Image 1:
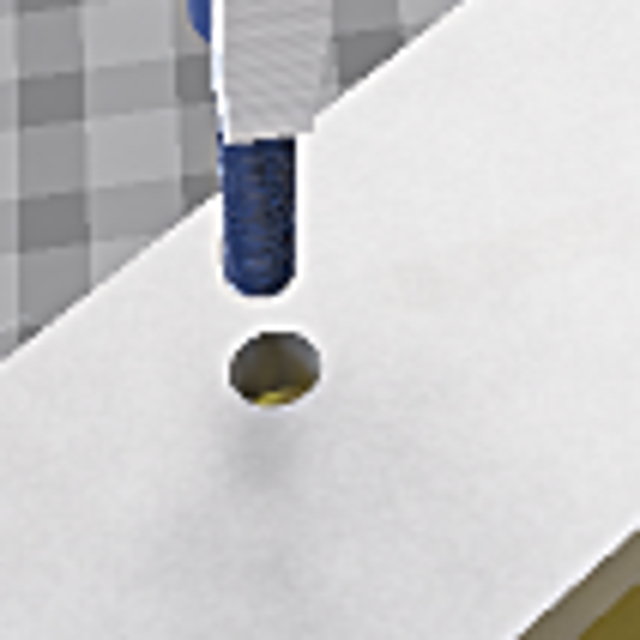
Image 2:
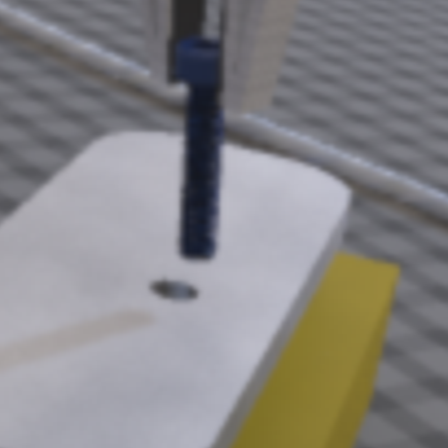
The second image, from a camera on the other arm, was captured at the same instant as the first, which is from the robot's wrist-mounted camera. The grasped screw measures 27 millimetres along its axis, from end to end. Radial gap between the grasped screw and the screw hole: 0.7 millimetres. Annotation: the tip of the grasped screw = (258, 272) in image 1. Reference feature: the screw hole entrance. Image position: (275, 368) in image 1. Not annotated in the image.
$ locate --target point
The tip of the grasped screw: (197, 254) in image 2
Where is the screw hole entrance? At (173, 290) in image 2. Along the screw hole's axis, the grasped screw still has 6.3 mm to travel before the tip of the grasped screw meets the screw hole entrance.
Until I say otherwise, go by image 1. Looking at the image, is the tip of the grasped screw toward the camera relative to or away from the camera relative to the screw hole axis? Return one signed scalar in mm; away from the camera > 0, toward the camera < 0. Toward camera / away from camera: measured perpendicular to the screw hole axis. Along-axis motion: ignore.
+3.2
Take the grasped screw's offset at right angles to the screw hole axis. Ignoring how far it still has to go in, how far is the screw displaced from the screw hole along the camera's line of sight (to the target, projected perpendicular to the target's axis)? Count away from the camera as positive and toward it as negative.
+3.2 mm
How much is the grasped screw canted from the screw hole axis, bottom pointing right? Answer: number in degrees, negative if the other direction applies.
-7
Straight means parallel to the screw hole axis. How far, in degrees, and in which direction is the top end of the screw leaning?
7° to the right
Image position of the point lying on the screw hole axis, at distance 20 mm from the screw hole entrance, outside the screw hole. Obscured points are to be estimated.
(235, 166)
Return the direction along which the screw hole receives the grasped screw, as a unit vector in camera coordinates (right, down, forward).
[0.12, 0.51, 0.85]
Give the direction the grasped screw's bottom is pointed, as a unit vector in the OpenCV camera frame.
[0.00, 0.51, 0.86]
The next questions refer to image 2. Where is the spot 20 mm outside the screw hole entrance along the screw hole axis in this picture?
(198, 142)
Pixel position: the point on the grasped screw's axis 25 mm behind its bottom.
(207, 64)
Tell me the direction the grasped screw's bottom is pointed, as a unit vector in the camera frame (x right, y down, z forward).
[-0.01, 0.88, 0.47]
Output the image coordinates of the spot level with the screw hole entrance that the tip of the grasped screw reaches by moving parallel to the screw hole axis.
(189, 300)
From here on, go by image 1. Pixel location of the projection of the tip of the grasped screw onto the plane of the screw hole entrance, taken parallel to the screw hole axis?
(270, 331)
